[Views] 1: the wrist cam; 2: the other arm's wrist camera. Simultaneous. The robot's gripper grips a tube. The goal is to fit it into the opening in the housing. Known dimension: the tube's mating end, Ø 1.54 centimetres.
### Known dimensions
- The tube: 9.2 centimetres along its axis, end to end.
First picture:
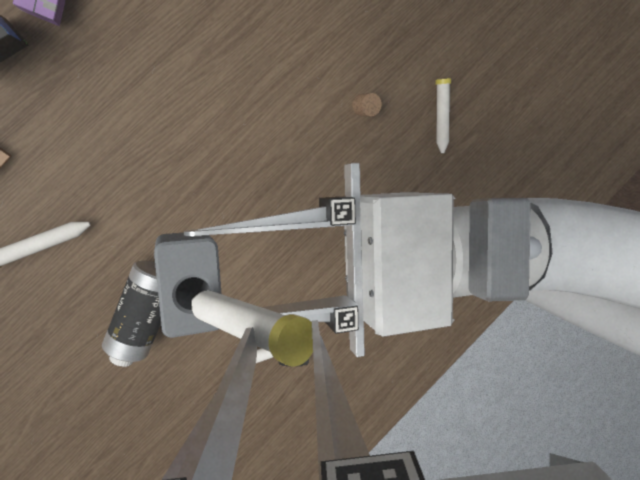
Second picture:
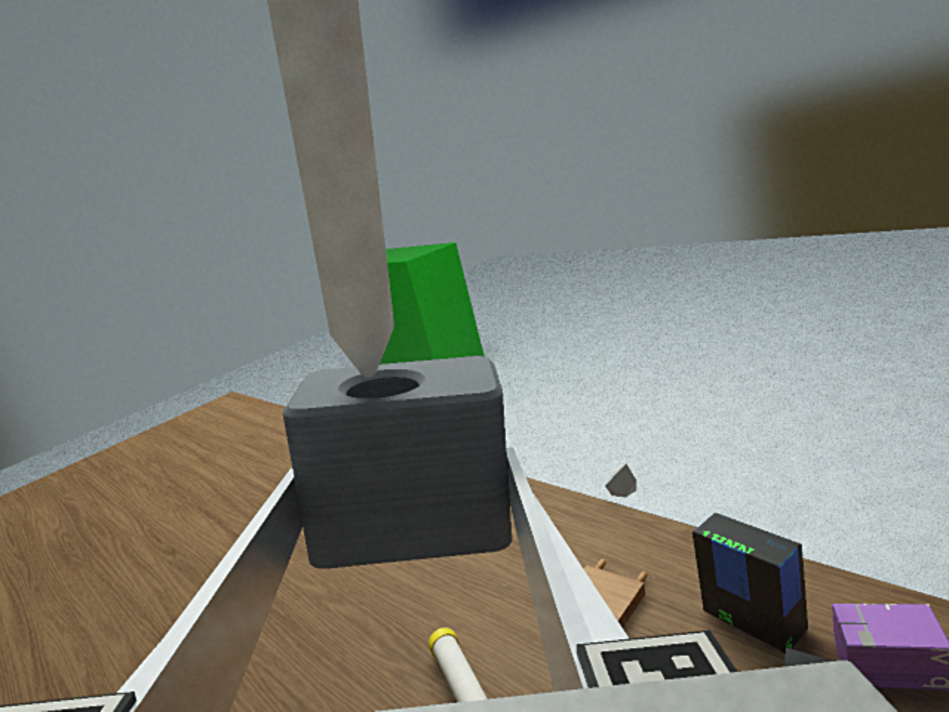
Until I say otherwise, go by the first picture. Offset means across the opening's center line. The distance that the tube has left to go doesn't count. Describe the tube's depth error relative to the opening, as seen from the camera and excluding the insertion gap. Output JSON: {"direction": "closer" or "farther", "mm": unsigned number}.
{"direction": "farther", "mm": 3.1}

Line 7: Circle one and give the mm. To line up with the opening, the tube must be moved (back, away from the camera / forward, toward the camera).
Forward, toward the camera, 3.1 mm

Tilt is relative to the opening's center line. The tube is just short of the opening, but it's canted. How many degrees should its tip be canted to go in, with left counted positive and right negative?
-20°

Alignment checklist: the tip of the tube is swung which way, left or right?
left
